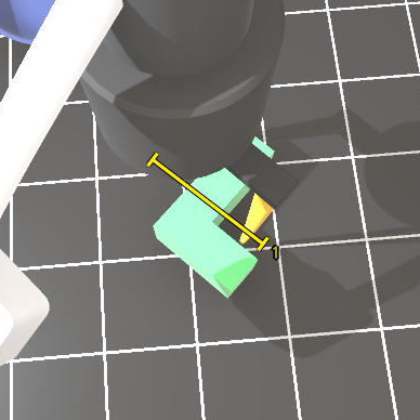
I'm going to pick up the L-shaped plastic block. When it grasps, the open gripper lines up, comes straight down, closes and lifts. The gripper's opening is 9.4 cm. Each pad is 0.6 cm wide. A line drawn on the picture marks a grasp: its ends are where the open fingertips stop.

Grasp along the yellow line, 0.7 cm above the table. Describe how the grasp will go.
It's held firmly, and lifts cleanly.
